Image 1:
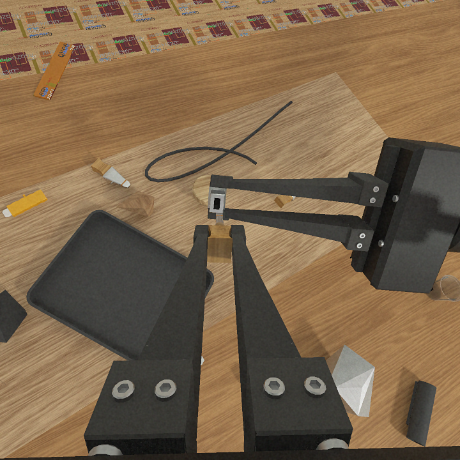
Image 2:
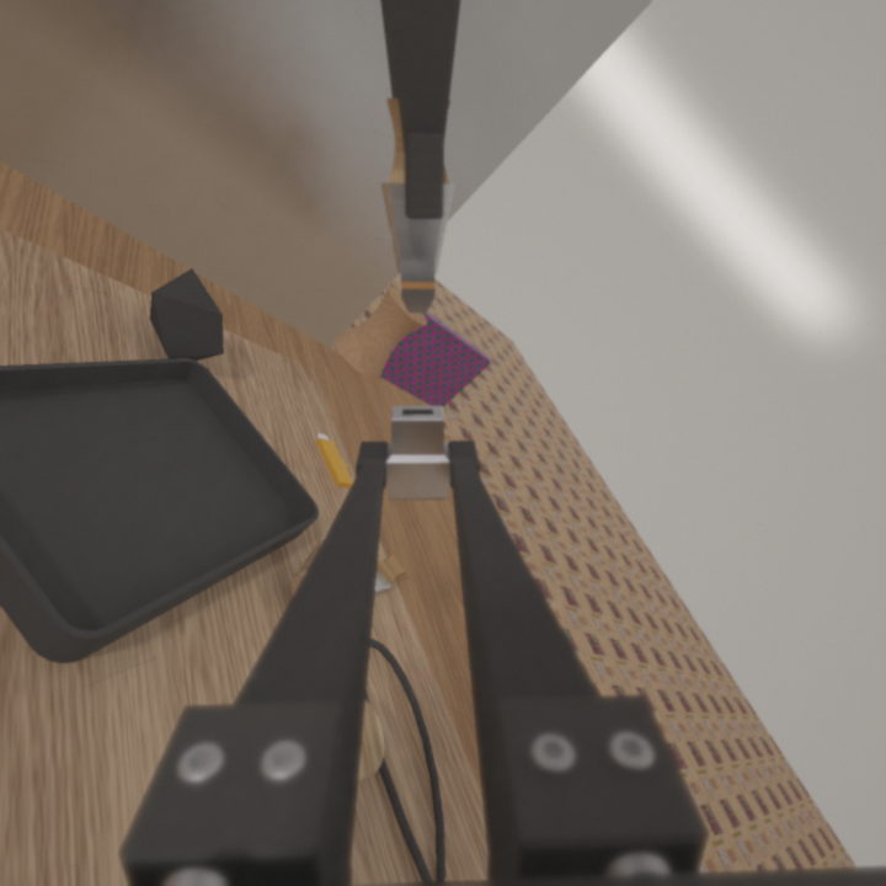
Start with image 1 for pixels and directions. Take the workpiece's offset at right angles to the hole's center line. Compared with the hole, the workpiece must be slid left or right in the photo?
Left
